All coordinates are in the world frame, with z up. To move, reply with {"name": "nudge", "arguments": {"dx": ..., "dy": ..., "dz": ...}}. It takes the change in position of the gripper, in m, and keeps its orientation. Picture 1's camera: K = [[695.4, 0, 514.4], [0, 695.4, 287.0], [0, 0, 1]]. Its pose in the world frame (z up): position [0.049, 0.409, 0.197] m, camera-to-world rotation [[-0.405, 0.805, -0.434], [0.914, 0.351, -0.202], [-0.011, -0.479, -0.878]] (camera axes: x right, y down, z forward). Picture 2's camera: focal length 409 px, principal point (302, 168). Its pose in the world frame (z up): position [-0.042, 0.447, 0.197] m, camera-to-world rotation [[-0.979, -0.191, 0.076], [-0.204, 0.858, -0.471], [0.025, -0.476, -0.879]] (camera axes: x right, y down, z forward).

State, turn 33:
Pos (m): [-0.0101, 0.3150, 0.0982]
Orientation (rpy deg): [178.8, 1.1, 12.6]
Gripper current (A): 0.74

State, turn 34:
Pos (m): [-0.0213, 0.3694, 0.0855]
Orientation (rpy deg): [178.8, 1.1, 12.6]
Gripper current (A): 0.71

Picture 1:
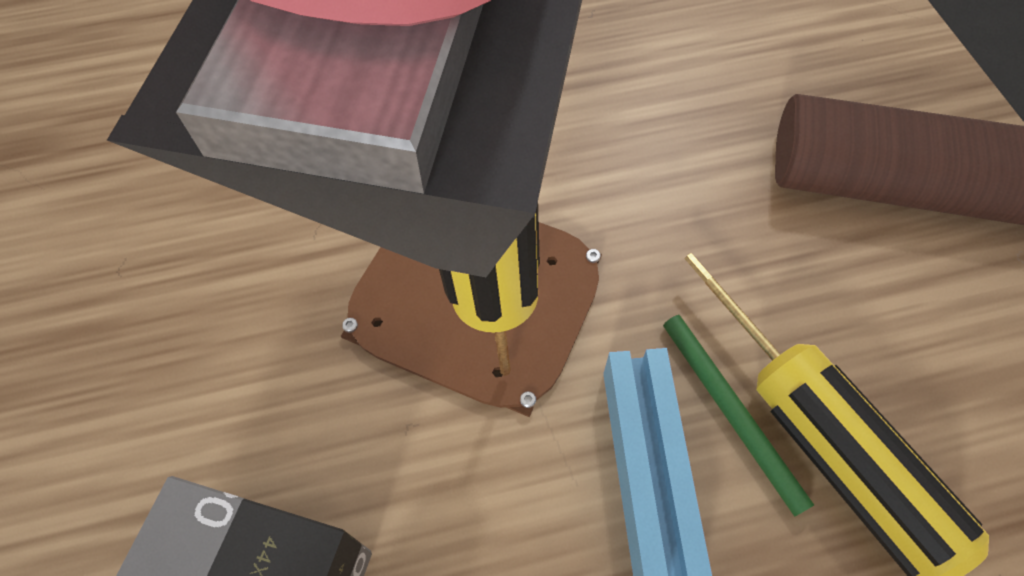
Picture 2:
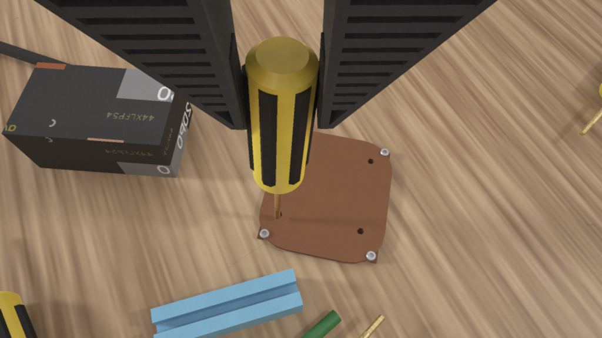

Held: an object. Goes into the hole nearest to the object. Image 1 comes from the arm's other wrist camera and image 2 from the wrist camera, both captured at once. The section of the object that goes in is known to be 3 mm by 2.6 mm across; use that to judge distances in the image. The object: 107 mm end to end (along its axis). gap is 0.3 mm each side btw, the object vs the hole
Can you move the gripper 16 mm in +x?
{"name": "nudge", "arguments": {"dx": 0.0160, "dy": 0.0000, "dz": 0.0000}}
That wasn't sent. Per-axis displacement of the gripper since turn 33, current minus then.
[-0.0112, 0.0544, -0.0127]
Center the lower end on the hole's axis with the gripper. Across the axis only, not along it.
{"name": "nudge", "arguments": {"dx": -0.0001, "dy": -0.0026, "dz": 0.0000}}
